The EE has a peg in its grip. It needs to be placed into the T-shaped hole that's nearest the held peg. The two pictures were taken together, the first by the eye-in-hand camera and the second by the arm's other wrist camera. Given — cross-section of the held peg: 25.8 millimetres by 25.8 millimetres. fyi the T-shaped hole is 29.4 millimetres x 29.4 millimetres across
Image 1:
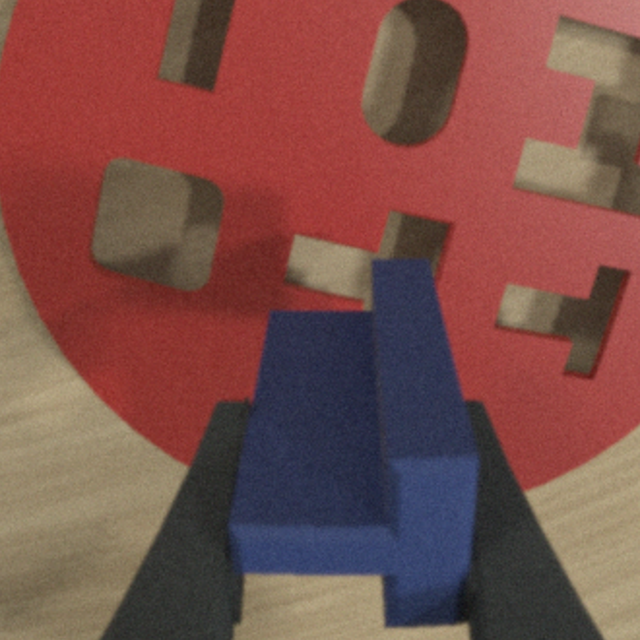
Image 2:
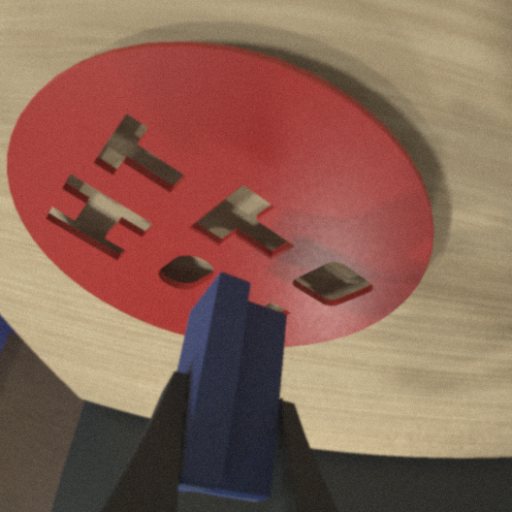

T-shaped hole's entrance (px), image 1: [361, 278]
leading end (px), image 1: [348, 327]
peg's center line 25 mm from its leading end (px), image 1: [349, 407]
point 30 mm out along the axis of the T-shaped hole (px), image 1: [370, 341]
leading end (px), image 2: [244, 303]
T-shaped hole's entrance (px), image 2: [249, 231]
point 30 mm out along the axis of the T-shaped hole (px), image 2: [232, 309]
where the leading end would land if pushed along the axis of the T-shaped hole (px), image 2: [257, 236]
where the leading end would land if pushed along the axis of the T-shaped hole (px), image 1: [344, 274]
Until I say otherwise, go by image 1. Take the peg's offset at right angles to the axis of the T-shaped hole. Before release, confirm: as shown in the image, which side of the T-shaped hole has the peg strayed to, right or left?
Left
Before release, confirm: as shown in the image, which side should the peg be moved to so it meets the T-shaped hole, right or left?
Right
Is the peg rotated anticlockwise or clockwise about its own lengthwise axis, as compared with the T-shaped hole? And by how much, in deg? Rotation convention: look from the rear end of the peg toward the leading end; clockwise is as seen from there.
14 degrees anticlockwise
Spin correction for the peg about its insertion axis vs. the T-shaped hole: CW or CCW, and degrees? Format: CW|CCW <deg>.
CW 14
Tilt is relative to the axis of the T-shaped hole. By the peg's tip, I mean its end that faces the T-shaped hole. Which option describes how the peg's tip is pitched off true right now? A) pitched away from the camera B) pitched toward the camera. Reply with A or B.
B
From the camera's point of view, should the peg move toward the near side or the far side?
Toward the far side.
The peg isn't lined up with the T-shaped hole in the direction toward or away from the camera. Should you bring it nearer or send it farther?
Farther
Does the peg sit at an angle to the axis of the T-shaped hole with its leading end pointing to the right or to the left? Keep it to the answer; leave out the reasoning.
right
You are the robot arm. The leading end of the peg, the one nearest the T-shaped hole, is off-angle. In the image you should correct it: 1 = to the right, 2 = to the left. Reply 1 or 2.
2
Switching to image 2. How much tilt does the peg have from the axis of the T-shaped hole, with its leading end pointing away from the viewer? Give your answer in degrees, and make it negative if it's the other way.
3
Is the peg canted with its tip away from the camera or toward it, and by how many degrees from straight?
Tip away from the camera, 3°
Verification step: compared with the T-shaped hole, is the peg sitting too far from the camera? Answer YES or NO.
YES
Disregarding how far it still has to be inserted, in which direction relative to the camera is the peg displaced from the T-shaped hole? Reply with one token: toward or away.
away
